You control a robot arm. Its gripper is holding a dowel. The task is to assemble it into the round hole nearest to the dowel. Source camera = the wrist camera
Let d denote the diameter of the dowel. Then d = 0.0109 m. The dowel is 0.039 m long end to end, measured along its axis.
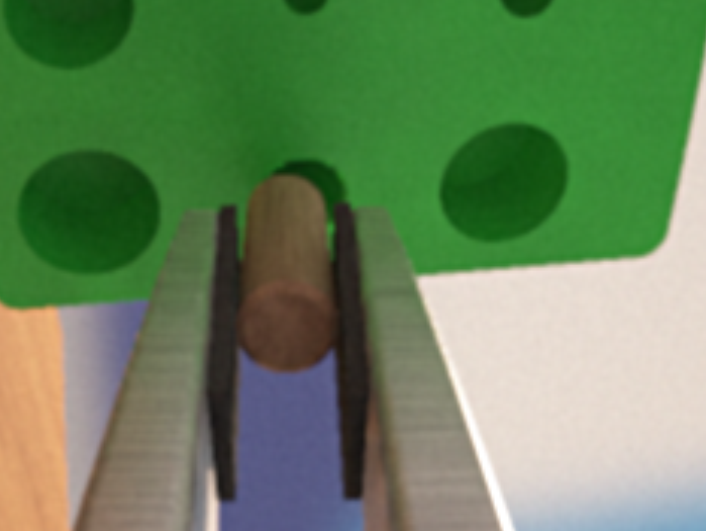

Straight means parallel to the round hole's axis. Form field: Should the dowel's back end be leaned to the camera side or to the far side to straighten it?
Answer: The back end should be leaned 14° to the far side.
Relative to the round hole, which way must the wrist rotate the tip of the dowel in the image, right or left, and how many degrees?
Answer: Left, 5 degrees
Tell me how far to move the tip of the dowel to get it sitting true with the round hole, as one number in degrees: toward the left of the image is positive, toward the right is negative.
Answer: 5°
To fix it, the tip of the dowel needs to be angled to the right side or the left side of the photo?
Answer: It needs to be angled to the left side.
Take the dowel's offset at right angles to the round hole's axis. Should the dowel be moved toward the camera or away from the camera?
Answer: away from the camera
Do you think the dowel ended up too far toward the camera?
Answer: Yes
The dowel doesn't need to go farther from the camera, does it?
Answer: Yes, it does.
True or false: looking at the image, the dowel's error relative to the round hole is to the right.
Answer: False
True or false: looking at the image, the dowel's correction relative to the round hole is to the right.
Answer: True
